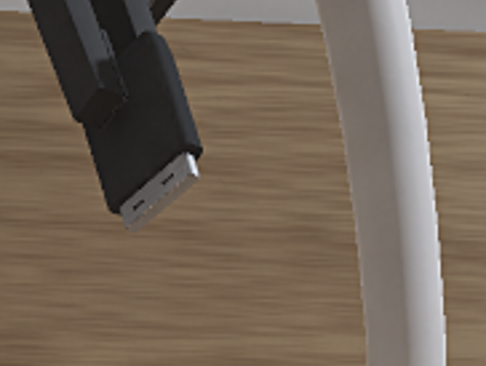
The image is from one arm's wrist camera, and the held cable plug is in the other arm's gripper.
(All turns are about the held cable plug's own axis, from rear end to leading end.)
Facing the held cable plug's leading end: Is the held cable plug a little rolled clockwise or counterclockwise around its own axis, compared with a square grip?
clockwise
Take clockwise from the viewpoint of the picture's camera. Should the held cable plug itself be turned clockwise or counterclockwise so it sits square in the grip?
counterclockwise
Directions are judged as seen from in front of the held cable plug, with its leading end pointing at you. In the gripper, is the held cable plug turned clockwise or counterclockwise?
clockwise
